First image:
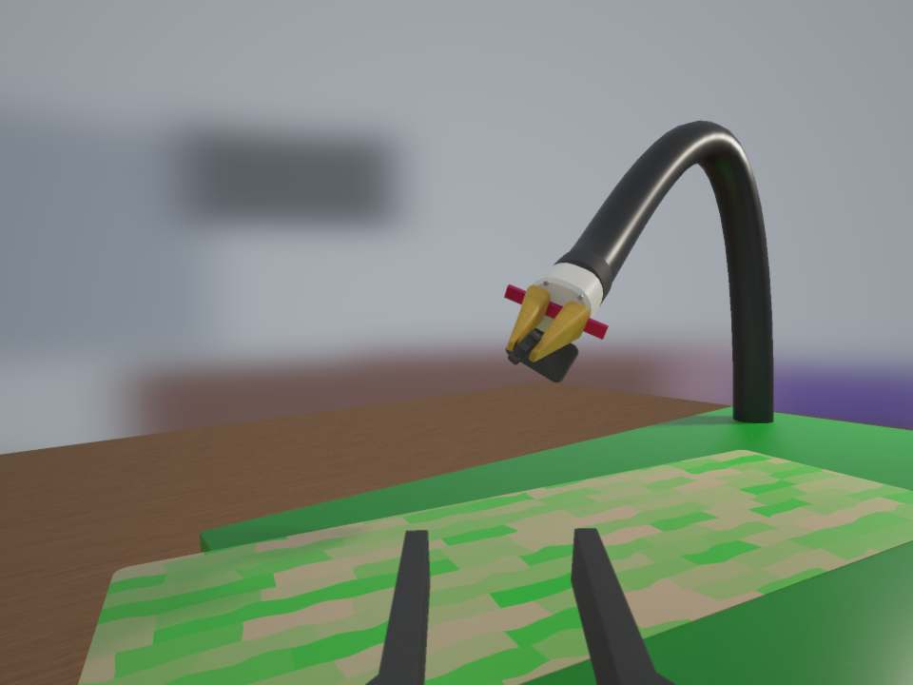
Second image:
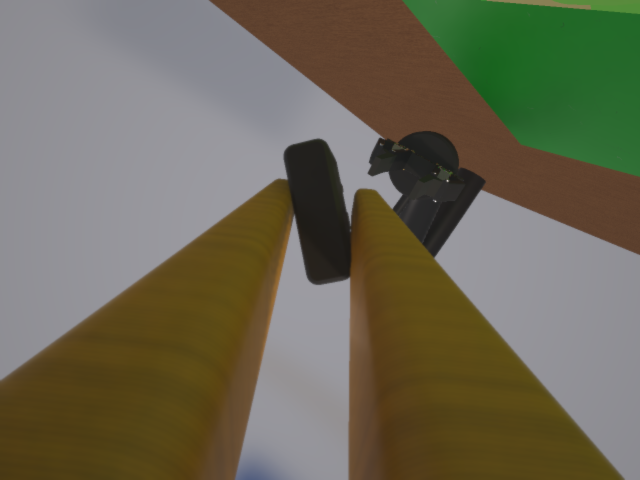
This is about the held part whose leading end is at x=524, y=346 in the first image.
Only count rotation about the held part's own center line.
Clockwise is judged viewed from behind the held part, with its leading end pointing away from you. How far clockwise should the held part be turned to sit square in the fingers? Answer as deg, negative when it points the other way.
18
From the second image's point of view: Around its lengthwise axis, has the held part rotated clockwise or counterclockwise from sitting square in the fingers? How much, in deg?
Counterclockwise, 18°
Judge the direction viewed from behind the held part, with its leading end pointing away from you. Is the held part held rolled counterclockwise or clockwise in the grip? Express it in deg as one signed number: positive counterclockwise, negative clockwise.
18
